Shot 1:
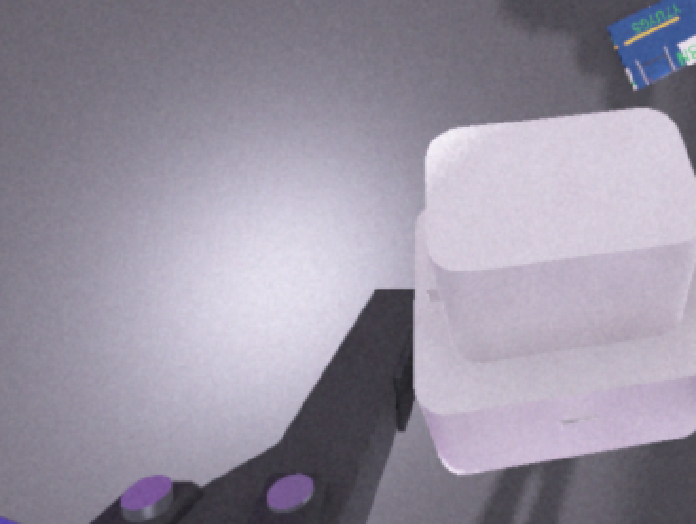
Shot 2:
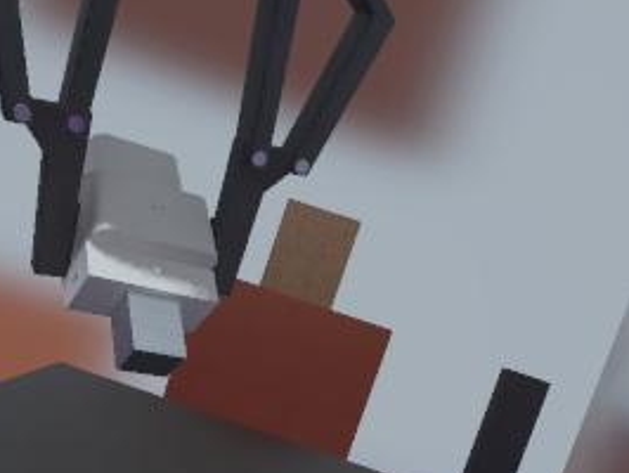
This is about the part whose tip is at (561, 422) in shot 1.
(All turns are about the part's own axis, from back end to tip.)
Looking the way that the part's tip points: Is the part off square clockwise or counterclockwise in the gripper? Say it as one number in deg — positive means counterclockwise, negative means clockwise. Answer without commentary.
+9

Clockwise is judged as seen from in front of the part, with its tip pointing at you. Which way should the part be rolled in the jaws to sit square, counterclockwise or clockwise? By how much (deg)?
9° counterclockwise

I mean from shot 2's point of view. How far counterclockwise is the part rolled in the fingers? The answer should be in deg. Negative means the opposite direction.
-9
